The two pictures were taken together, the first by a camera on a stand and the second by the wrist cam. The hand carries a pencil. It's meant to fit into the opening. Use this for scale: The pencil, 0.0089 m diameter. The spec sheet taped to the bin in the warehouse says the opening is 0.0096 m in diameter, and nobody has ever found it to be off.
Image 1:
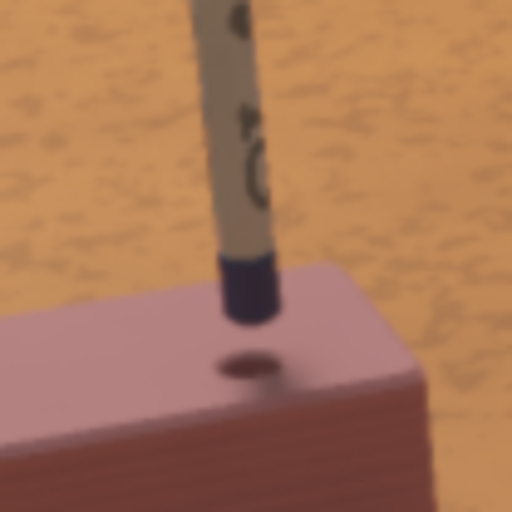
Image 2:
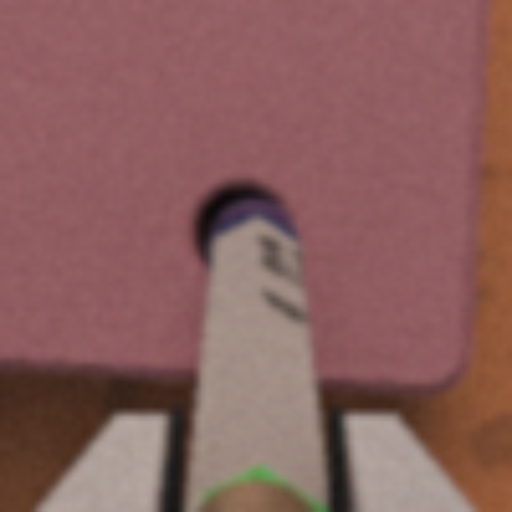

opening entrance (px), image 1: (250, 364)
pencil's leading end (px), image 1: (253, 317)
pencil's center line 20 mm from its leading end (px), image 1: (239, 184)
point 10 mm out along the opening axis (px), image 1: (242, 298)
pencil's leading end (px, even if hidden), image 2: (254, 243)
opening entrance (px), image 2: (240, 235)
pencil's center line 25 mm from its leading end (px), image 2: (254, 297)
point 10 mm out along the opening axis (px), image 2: (240, 248)
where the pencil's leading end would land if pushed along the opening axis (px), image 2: (254, 234)
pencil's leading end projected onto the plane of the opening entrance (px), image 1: (258, 362)
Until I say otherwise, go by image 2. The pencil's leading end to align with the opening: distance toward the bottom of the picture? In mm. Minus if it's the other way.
0.0
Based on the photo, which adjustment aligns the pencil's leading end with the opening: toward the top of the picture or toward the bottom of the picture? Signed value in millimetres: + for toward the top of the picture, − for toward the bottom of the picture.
0.0
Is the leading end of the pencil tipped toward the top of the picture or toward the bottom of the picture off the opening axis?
up
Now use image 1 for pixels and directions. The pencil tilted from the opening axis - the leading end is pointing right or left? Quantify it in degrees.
1° left
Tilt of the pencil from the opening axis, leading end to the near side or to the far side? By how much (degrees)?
3° to the far side
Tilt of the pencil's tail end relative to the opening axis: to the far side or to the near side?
near side
